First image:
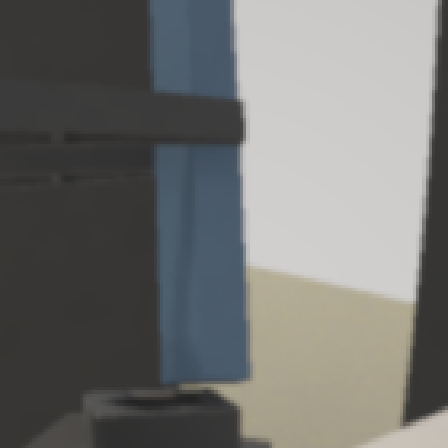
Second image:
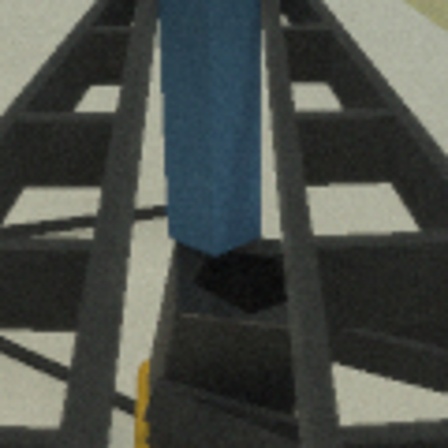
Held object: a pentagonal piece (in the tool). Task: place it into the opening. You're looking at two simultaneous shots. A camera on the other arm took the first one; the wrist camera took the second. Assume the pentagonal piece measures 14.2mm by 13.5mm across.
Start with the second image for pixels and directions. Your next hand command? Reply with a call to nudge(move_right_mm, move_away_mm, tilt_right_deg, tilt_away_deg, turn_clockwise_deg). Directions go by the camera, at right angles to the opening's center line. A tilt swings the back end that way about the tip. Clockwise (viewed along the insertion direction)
nudge(6.4, -8.0, 12, 1, -2)
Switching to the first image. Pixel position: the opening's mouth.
[157, 400]
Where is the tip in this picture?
[208, 382]
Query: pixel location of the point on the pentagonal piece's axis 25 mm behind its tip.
[203, 230]
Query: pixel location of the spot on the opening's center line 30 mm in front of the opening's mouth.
[154, 204]
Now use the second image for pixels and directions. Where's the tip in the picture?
[214, 228]
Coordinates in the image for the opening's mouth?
[246, 275]
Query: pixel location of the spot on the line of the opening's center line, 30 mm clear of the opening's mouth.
[289, 103]
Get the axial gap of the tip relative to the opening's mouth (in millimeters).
2
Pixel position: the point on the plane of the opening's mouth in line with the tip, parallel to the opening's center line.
[212, 237]
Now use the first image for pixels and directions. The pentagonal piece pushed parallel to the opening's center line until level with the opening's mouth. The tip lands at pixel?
[208, 392]
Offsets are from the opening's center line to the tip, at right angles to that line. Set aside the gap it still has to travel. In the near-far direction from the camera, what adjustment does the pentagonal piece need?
Move it nearer the camera.
